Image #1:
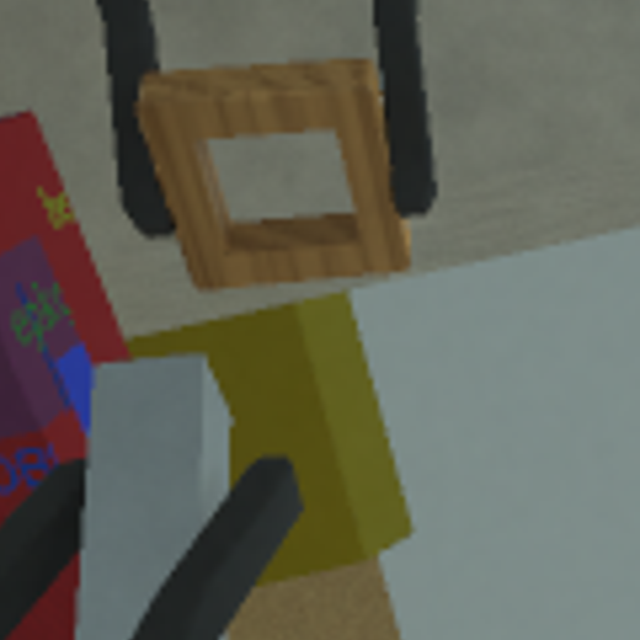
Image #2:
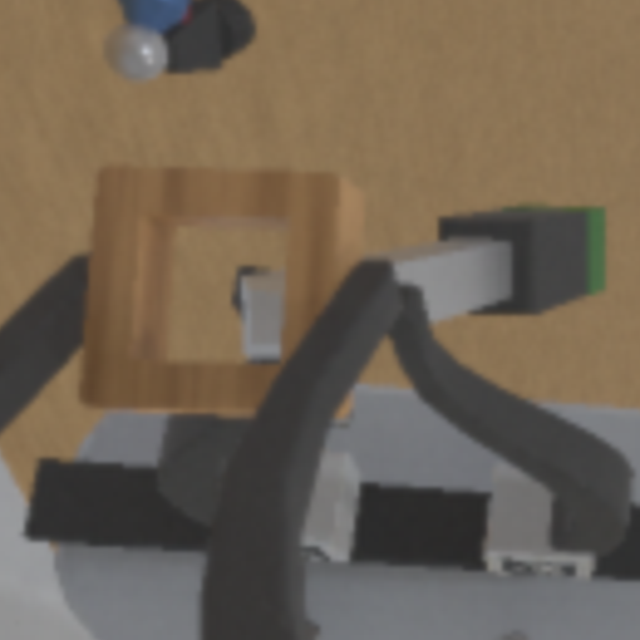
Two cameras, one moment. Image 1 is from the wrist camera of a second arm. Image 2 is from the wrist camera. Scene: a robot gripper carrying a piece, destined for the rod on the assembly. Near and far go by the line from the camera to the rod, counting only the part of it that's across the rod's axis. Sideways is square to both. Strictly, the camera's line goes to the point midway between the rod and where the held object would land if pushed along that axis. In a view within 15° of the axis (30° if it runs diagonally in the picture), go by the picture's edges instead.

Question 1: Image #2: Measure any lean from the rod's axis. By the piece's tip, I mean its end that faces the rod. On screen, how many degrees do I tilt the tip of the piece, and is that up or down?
14°, up

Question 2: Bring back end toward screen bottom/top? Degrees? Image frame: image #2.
Toward screen bottom, 14°

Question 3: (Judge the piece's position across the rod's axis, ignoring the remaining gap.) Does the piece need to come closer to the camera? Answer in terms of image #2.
No.

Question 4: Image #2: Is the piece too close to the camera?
Yes.

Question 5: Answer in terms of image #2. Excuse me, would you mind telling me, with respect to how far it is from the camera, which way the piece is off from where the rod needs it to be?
Too near the camera

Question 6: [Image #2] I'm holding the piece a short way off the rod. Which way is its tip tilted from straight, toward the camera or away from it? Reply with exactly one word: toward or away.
away

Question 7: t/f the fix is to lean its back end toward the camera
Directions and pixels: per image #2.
false

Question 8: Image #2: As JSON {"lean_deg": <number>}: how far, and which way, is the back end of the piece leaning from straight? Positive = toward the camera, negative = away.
{"lean_deg": 3}

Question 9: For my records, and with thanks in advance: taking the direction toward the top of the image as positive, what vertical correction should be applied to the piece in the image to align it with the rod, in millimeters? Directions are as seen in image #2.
-2.3 mm

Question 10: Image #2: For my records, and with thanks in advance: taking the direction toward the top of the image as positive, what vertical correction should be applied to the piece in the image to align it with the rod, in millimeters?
-2.3 mm

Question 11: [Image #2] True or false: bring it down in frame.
True
